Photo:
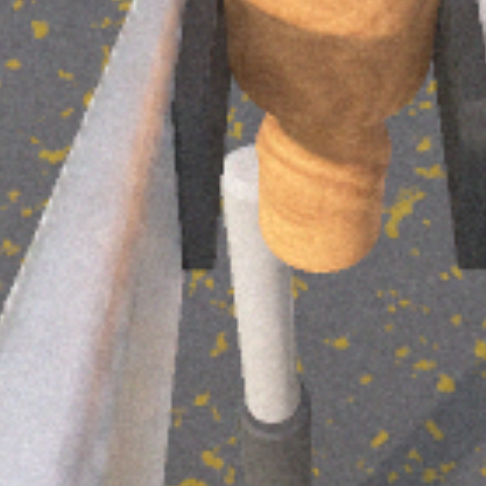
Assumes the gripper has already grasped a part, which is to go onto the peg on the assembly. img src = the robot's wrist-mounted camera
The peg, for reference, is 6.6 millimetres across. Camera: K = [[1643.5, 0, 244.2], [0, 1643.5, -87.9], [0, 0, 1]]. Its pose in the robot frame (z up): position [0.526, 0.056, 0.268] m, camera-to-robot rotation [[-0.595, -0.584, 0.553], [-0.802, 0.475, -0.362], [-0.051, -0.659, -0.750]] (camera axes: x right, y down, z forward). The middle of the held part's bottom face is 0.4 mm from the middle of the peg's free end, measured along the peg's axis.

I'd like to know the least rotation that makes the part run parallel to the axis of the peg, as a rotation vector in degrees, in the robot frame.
[-3, 0, 0]
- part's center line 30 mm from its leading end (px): (329, 26)
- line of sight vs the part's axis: 32.2 degrees
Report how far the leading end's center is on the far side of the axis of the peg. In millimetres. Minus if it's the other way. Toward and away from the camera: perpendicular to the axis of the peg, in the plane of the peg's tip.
-7
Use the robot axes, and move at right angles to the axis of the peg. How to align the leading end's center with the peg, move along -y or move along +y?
+y
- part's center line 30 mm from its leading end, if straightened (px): (313, 34)
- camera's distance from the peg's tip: 16.7 cm
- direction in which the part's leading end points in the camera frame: [0.01, 0.68, 0.73]
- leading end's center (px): (319, 220)
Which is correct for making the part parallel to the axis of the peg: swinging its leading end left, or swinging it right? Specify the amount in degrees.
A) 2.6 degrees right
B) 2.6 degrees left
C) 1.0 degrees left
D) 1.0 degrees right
A
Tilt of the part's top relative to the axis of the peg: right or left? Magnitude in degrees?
right, 2.6 degrees
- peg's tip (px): (252, 166)
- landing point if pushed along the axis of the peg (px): (319, 222)
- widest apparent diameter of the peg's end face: 40 px
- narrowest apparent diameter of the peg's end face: 34 px
